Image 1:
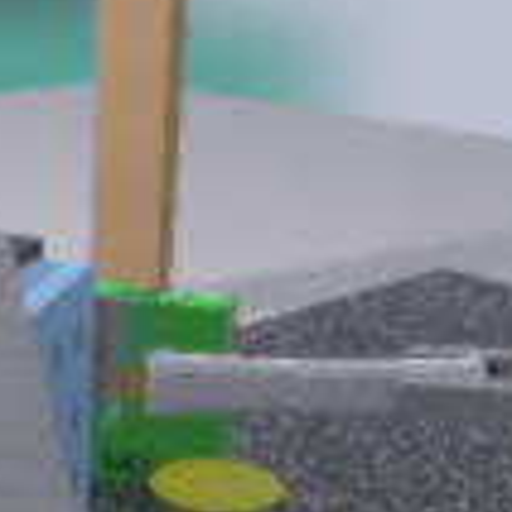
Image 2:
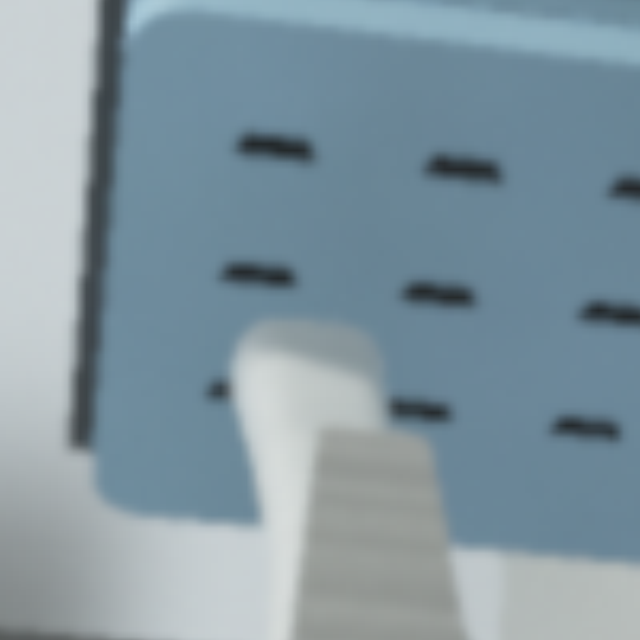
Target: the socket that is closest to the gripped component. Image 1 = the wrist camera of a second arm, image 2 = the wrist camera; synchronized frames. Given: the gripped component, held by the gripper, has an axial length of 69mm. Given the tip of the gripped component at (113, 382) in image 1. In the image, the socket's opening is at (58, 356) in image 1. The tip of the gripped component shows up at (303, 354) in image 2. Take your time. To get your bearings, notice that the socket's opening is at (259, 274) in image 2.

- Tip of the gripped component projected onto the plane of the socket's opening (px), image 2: (304, 277)
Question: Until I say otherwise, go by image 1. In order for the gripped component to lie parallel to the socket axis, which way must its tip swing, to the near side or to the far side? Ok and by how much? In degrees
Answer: Far side, 21°
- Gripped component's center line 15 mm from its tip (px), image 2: (314, 408)
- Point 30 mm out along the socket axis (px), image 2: (249, 502)
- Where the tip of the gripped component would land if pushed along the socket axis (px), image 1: (58, 375)
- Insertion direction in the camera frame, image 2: [-0.02, -0.66, 0.75]
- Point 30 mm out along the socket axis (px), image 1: (215, 375)
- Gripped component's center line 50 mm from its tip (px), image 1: (377, 387)
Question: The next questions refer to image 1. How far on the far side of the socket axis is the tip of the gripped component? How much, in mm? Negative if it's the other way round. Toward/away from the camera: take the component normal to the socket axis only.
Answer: 1.6
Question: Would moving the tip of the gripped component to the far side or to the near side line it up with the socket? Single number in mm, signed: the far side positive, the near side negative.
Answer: -1.6
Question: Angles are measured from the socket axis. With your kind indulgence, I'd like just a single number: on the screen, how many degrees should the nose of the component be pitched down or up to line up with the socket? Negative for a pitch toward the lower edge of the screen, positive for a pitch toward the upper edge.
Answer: +6°
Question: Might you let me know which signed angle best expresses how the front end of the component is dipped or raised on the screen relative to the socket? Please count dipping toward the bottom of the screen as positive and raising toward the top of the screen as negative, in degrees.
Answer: +6°
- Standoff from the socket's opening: 11.0 mm
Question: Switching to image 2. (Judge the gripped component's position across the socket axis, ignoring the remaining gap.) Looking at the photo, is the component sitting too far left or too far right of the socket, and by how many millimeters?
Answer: Too far right, 3.9 mm
